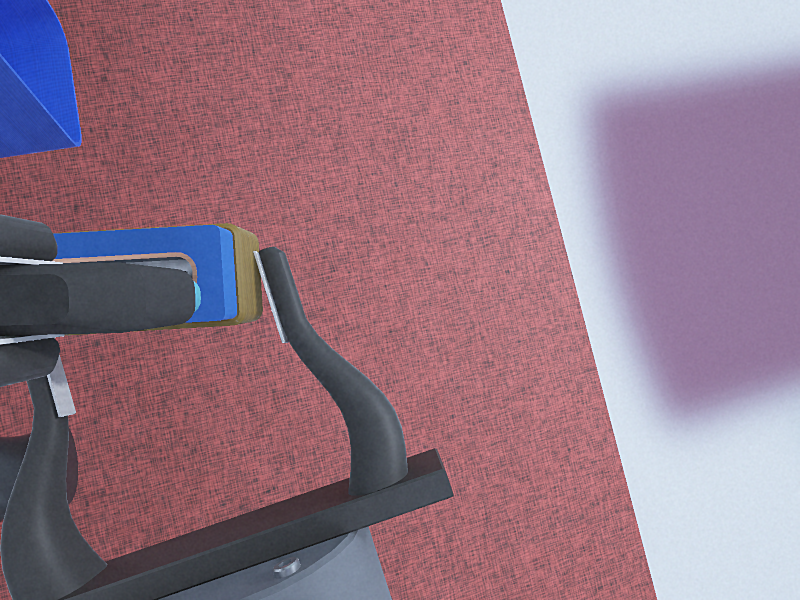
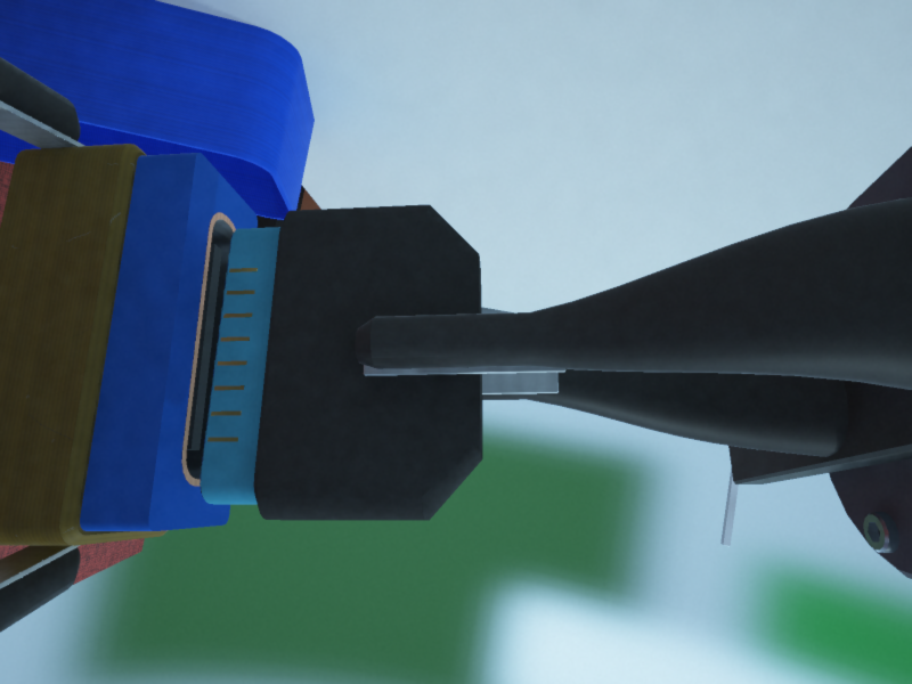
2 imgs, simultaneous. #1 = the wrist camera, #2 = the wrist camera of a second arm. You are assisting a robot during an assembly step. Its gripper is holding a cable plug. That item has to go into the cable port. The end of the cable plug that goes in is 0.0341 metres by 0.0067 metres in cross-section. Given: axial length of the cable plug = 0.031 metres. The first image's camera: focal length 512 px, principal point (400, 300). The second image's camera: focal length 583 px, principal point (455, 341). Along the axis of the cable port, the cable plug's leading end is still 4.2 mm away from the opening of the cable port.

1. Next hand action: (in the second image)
Roll the cable plug 2 degrees anticlockwise, as seen from its rear end. Shift the cable plug 2.0 mm toward the top of the picture and 4.5 mm away from the viewer. Then push it straight in.
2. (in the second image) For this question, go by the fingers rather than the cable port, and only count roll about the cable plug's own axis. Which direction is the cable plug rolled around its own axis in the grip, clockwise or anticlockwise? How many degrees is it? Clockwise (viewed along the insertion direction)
1 degree anticlockwise
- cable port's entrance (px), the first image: (102, 279)
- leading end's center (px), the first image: (107, 298)
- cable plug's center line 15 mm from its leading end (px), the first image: (53, 299)
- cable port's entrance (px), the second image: (213, 343)
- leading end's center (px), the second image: (228, 359)
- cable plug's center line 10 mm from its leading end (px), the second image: (308, 357)
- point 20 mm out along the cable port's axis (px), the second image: (364, 340)
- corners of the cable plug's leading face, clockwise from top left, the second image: (232, 221), (254, 245), (224, 504), (195, 502)
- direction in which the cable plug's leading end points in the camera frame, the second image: [-1.00, 0.02, 0.09]
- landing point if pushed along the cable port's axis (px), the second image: (195, 359)
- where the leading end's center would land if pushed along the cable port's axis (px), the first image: (119, 298)
